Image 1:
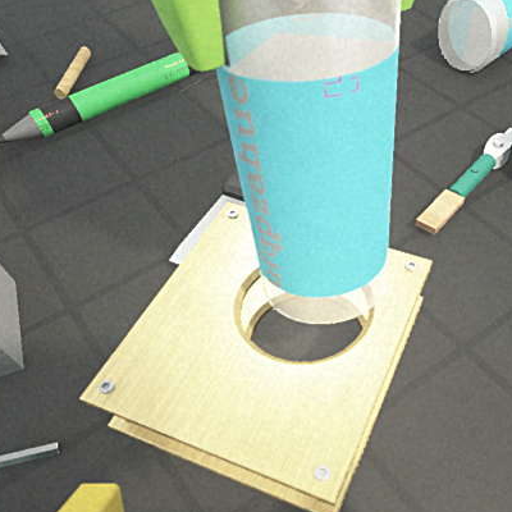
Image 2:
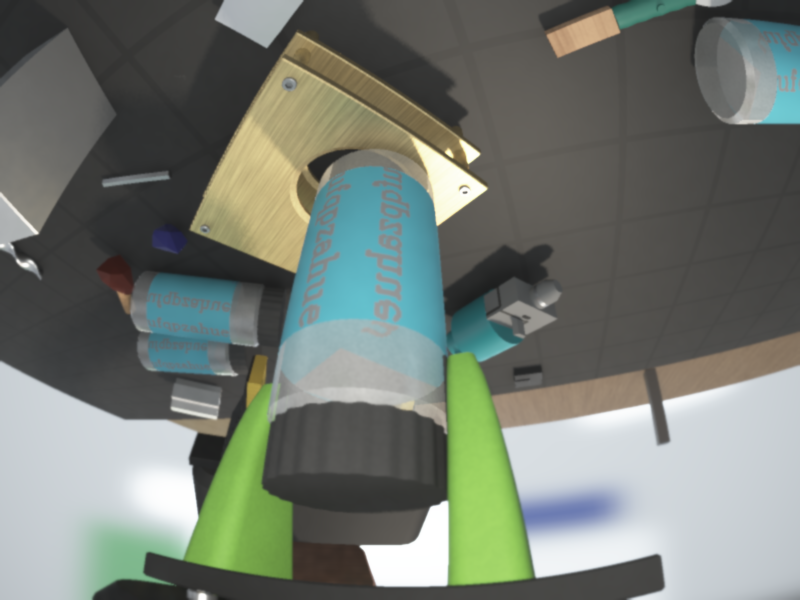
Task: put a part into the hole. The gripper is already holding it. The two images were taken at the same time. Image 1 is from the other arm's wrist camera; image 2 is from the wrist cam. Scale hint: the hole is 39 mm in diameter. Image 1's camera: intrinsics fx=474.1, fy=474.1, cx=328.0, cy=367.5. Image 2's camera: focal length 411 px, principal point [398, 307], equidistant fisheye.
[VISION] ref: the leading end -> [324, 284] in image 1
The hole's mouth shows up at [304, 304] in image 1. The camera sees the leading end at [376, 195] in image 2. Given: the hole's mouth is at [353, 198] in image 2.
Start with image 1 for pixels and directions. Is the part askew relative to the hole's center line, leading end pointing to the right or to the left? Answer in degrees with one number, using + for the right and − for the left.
2
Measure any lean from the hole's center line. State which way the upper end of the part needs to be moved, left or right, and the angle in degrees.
Right, 2 degrees
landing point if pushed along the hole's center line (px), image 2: [376, 190]
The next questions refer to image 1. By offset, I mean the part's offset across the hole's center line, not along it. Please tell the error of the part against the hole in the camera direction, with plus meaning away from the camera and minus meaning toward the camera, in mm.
+5.0 mm
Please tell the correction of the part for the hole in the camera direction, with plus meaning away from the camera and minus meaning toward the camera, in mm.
-5.0 mm
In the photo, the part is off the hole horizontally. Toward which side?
The right side
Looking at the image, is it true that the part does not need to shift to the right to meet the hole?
Yes
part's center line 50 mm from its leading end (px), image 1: [311, 112]
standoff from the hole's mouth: 2.6 mm
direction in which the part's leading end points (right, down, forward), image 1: [0.06, 0.62, 0.78]
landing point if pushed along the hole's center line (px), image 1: [325, 290]
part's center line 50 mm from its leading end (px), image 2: [365, 321]
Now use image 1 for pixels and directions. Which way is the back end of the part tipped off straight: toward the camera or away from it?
The back end is tipped away from the camera.
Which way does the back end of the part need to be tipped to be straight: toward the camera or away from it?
The back end needs to be tipped toward the camera.
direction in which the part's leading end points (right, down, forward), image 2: [0.01, -0.78, 0.63]
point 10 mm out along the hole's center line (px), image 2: [351, 220]
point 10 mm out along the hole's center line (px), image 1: [301, 282]
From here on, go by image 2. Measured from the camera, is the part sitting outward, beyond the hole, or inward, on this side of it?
Inward
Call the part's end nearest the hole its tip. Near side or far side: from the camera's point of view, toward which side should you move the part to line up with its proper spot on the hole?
Far side
